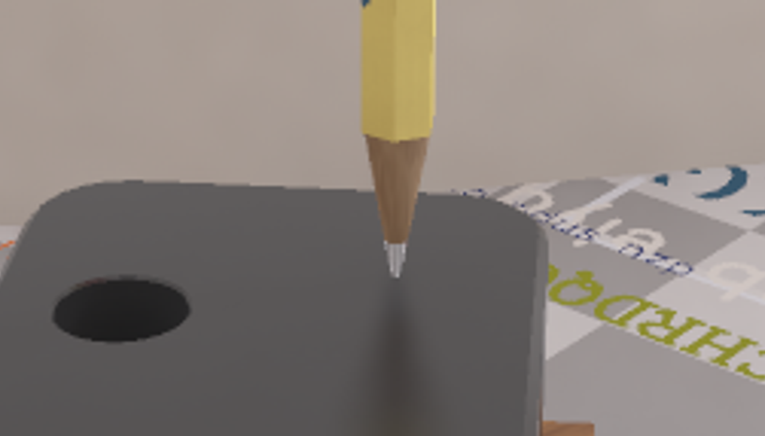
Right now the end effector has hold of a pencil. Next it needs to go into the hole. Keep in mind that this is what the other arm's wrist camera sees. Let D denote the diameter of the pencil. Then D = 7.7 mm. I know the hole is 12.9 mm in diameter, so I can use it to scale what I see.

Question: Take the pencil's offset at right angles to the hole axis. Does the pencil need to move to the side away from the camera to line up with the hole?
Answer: No
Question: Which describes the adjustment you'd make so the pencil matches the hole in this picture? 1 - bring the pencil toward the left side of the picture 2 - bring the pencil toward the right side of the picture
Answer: 1
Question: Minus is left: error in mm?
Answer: 26.5 mm
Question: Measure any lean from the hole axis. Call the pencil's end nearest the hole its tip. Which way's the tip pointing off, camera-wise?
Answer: Toward the camera.
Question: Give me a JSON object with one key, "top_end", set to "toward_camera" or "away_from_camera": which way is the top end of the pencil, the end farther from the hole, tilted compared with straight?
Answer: {"top_end": "away_from_camera"}
